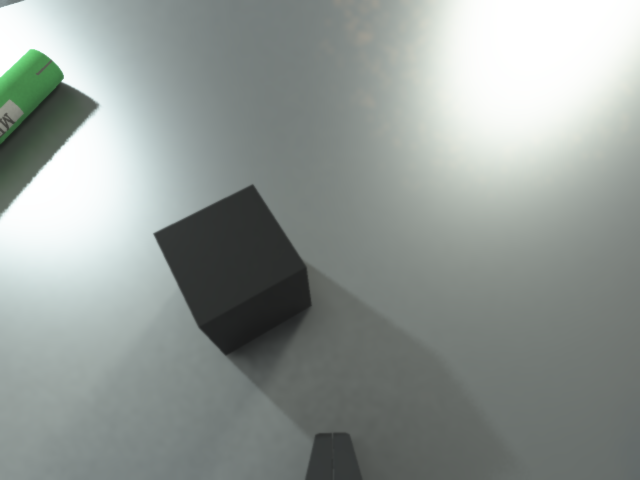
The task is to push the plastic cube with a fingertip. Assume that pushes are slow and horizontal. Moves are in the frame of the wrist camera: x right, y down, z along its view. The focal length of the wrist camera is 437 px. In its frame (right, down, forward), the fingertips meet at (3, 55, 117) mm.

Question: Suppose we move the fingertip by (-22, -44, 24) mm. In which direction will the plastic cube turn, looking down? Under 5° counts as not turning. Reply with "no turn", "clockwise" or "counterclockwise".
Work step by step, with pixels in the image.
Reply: The push goes from (332, 444) to (262, 272).
In the image, it goes mostly up.
The center of mass is at (238, 272). Projected to the push's height, it's at (242, 280).
The push's line passes right of the center of mass.
Pushing up, right of the center of mass, turns it counterclockwise.
Answer: counterclockwise
